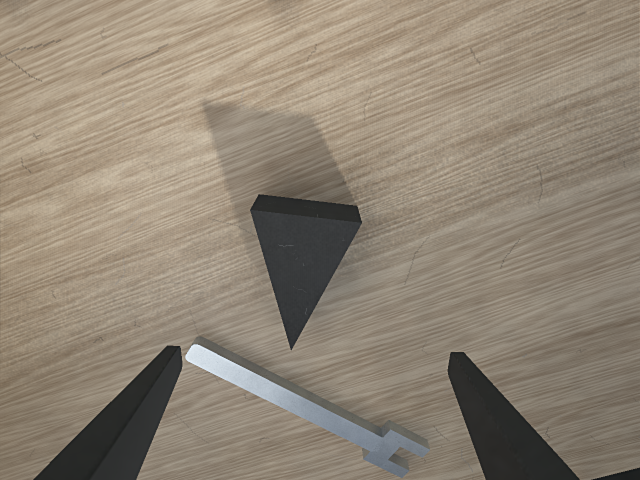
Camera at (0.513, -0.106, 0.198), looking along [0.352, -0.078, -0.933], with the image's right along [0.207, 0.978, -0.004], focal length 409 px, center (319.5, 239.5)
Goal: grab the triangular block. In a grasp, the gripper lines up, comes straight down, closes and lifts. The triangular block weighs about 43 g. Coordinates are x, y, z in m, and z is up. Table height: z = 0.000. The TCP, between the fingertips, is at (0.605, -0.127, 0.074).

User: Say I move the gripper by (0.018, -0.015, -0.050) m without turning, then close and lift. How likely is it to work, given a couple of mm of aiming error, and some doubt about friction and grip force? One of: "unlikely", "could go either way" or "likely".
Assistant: could go either way

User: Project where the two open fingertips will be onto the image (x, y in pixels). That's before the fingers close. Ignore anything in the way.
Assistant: (196, 326) and (392, 331)

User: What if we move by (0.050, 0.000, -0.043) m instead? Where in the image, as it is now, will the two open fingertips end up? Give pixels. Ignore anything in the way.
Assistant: (240, 382) and (433, 387)

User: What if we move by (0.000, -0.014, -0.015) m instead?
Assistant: (160, 338) and (403, 344)

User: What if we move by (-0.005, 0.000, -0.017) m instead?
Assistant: (191, 319) and (435, 325)

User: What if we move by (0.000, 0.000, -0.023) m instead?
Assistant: (199, 321) and (433, 327)

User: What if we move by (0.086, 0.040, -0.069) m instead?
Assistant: (331, 389) and (497, 393)

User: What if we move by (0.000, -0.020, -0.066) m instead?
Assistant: (186, 282) and (373, 286)

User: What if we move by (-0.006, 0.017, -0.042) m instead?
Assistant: (241, 281) and (457, 285)
